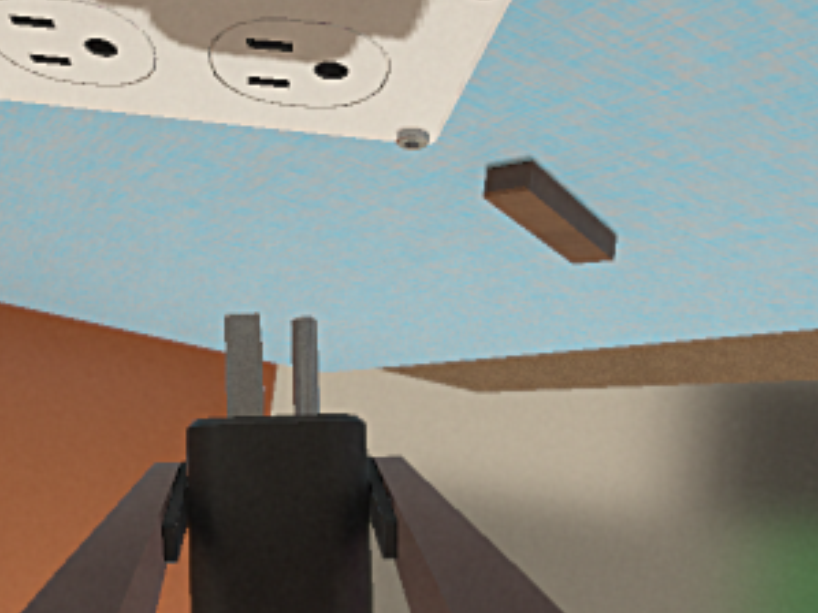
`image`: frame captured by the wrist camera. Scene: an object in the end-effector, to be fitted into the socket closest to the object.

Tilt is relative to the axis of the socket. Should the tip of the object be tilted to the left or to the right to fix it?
The tip should be tilted to the right.
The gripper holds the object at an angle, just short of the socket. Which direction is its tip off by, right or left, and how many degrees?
Left, 10 degrees
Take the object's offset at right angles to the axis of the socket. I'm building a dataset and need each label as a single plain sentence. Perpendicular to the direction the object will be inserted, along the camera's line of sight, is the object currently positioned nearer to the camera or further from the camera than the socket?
It is positioned further from the camera.
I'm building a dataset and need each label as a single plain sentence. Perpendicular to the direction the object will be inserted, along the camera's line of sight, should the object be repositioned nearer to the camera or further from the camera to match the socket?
It should be repositioned nearer to the camera.
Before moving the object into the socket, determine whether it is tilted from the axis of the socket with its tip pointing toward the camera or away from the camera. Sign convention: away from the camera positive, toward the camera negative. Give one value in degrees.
1
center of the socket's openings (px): (297, 67)
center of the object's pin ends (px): (271, 319)
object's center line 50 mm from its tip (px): (280, 594)
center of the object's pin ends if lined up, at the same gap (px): (263, 309)
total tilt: 10°
